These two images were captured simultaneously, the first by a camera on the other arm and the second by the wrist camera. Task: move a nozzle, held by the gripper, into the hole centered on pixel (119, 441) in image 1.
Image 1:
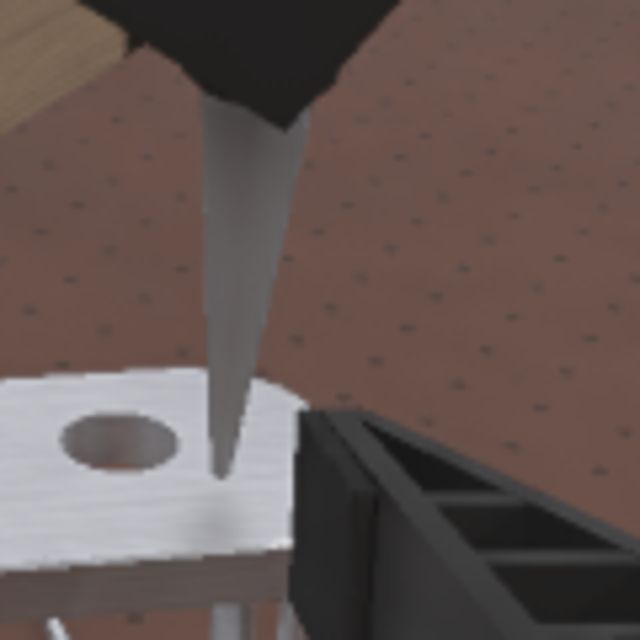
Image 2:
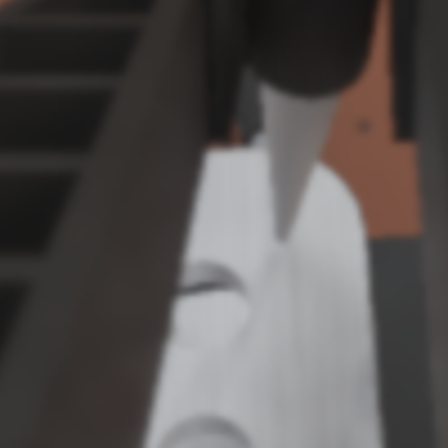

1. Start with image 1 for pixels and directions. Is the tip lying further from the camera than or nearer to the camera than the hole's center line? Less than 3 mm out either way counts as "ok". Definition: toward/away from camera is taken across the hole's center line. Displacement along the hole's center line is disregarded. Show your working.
Image 1: tip at [220, 472], hole at [119, 441]
Image 2: tip at [282, 236], hole at [200, 304]
Let g be the gap along the axis, d the offset away from image 1's camera, and s the offset to the right in image 1
s ≈ 9.6 mm
In image 1 it looks -2.4 mm out along the axis: 0.87 g + 0.5 d - 0.01 s = -2.4
In image 2 it looks 10.9 mm across the axis (right is positive): -0.92 d + 0.38 s = 10.9
Solving: g = 1.9 mm, d = -7.9 mm
Answer: Nearer
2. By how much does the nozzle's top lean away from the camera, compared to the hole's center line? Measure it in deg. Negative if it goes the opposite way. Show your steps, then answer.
If it were straight, the nozzle would be seen about 59° from end-on
It's seen about 54° from end-on
Its top leans 59 - 54 = 5° nearer to the camera, so its tip points further from the camera
Answer: -5
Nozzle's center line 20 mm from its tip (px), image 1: [239, 287]
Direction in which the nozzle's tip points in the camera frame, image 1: [-0.01, 0.79, 0.62]
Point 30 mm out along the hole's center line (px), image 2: [179, 178]
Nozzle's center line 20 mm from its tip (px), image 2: [293, 151]
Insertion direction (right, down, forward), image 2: [0.00, 0.58, 0.82]
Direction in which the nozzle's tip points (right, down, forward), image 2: [-0.10, 0.58, 0.81]
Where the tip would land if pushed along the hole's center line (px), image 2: [282, 243]
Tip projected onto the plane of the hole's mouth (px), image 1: [219, 489]
